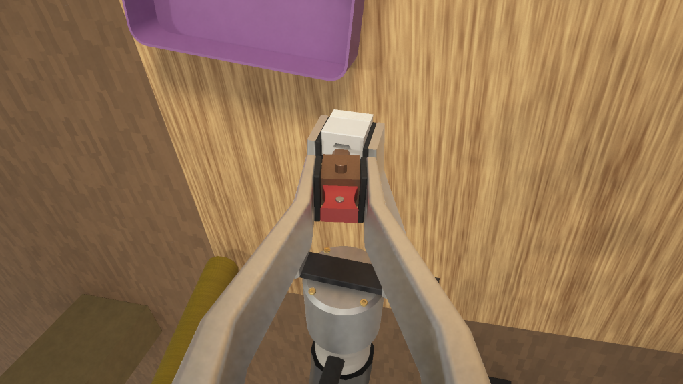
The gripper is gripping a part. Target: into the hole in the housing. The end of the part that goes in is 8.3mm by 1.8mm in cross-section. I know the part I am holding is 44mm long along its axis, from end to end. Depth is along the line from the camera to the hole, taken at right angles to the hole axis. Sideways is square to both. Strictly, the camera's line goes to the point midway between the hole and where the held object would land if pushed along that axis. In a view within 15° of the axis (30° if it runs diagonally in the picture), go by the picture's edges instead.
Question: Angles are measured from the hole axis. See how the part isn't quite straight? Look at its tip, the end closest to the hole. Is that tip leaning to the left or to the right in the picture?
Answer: Left

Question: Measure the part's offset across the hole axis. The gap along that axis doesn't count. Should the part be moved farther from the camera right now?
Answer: No
